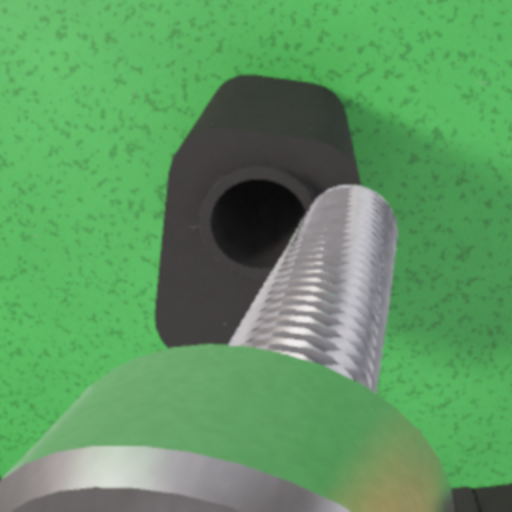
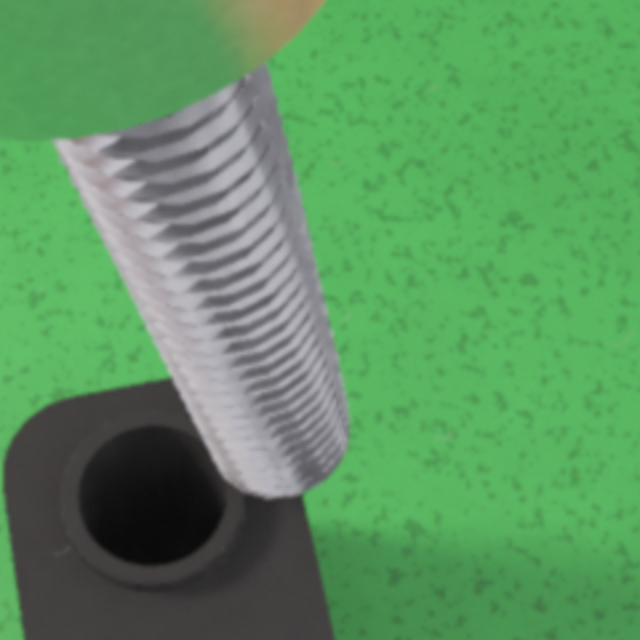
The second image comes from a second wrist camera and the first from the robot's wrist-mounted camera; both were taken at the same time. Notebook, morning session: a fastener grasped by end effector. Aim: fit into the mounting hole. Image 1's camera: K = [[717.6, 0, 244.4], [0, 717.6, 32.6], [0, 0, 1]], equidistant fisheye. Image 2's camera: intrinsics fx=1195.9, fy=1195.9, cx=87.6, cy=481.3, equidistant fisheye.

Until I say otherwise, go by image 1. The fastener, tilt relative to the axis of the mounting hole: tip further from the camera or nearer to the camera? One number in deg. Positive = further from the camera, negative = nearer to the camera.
4.3
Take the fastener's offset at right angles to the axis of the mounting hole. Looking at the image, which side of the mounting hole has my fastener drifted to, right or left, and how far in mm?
Right, 19 mm
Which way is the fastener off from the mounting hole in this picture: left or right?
right
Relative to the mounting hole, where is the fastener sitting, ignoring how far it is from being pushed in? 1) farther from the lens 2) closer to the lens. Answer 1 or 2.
2
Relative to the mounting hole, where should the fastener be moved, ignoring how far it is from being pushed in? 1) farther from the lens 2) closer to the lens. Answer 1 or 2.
1
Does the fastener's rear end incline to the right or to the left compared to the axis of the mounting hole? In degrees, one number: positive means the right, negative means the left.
-8.7
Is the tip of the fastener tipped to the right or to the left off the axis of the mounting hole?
right
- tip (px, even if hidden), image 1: (350, 228)
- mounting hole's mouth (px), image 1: (259, 224)
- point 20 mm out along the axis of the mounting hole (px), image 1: (251, 263)
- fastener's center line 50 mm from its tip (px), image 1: (315, 331)
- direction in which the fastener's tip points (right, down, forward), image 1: [0.24, -0.04, 0.97]
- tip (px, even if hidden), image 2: (281, 434)
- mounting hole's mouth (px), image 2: (152, 494)
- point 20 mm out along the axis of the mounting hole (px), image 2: (140, 440)
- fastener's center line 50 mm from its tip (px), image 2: (211, 239)
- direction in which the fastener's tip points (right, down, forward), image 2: [0.28, 0.36, 0.89]
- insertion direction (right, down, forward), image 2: [0.12, 0.35, 0.93]
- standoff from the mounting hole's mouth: 4 mm
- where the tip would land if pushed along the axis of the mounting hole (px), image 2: (280, 445)
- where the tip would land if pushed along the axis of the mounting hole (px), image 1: (350, 221)
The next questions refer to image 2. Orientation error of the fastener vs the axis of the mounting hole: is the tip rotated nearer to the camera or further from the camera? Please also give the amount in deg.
nearer, 1.9°
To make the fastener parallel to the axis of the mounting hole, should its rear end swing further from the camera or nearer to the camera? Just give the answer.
nearer
